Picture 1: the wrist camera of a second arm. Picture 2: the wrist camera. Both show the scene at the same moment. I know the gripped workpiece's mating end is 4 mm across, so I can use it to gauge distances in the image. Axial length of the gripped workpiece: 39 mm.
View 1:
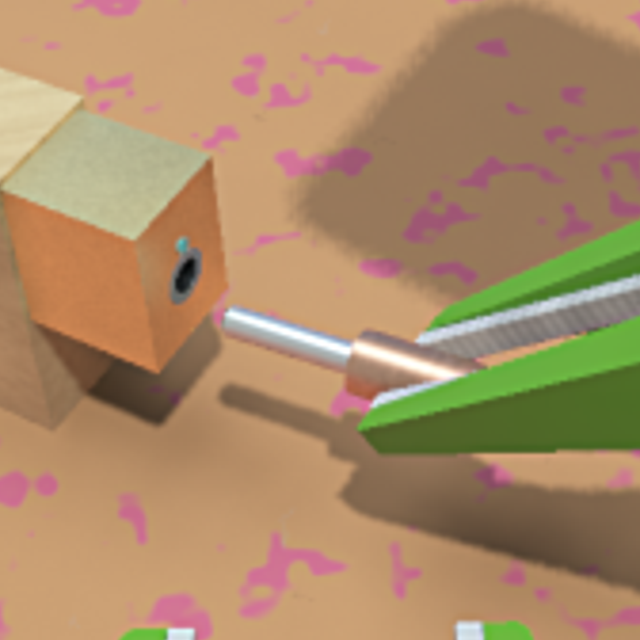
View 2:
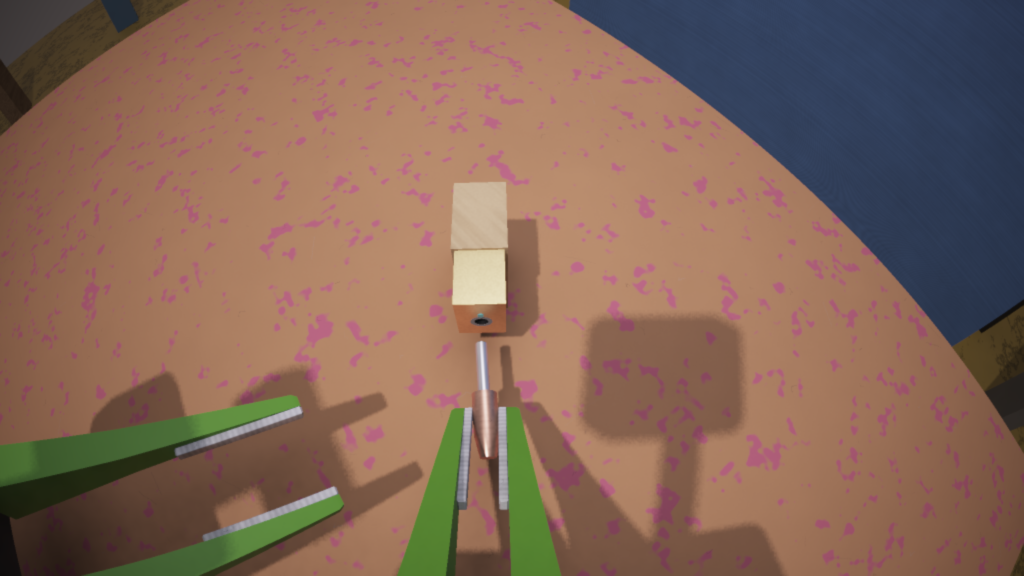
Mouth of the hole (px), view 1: (185, 275)
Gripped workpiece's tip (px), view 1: (226, 319)
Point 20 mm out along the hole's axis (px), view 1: (329, 330)
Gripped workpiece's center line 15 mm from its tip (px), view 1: (336, 354)
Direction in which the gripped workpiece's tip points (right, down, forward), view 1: [-0.91, -0.25, 0.33]
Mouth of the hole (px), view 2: (481, 321)
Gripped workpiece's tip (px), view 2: (481, 342)
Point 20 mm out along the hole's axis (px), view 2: (481, 379)
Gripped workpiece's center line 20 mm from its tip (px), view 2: (484, 399)
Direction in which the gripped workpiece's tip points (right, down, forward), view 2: [-0.08, -0.86, 0.50]
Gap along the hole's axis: 6 mm
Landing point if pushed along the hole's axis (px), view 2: (481, 327)
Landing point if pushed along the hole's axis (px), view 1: (188, 304)

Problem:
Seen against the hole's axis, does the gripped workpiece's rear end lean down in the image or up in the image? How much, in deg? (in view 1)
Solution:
Up, 3°

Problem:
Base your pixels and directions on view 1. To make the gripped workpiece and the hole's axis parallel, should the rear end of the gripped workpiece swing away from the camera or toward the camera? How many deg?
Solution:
0°

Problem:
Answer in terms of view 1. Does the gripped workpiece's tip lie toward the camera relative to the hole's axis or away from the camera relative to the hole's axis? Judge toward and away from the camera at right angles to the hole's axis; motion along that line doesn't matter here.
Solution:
Away

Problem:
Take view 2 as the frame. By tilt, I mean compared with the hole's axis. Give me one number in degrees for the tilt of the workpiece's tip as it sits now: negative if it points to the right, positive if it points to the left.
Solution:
+3°
